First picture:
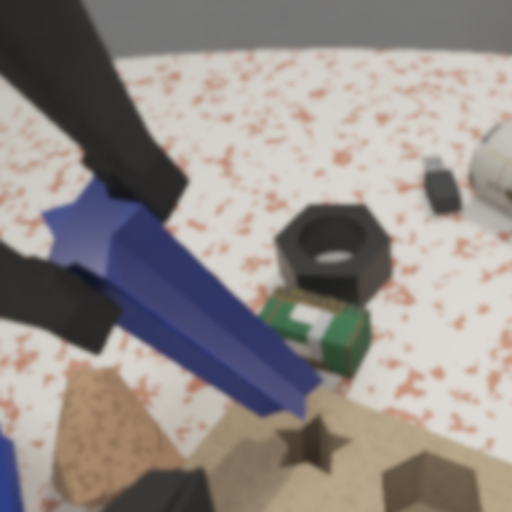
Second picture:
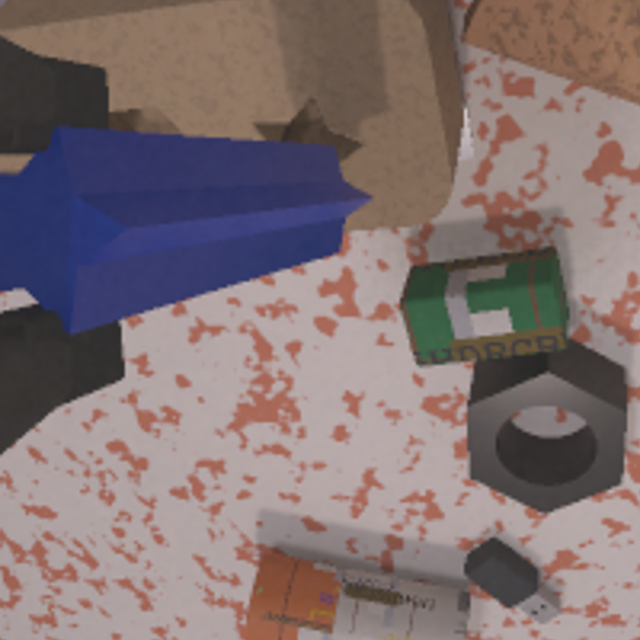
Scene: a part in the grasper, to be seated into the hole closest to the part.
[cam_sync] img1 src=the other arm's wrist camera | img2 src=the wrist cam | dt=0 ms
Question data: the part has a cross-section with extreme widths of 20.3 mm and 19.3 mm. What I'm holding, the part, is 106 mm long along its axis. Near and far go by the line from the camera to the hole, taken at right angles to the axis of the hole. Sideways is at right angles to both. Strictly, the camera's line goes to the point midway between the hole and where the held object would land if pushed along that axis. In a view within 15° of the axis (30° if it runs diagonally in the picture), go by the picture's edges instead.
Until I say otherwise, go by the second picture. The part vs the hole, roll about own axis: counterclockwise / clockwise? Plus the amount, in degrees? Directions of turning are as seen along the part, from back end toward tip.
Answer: 2° clockwise
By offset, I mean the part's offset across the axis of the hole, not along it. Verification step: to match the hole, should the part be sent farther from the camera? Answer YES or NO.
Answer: YES
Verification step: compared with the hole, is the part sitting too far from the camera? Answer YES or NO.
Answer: NO
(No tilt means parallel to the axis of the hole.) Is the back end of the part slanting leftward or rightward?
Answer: It slants leftward.
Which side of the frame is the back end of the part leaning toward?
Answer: Left
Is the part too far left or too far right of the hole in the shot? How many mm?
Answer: Right, 6.1 mm
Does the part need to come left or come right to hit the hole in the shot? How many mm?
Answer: Left, 6.1 mm
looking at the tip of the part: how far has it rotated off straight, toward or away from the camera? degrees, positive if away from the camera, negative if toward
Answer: +29°
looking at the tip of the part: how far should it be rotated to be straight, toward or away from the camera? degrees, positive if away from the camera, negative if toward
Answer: -29°
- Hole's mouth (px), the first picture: (311, 444)
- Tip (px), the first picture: (288, 389)
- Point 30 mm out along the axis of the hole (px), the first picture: (309, 369)
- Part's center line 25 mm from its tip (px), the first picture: (256, 364)
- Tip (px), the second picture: (320, 200)
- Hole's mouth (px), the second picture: (306, 150)
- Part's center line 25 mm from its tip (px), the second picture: (280, 204)
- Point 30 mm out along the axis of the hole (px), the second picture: (273, 236)
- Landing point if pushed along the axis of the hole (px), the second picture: (338, 147)
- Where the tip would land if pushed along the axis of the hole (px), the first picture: (290, 435)
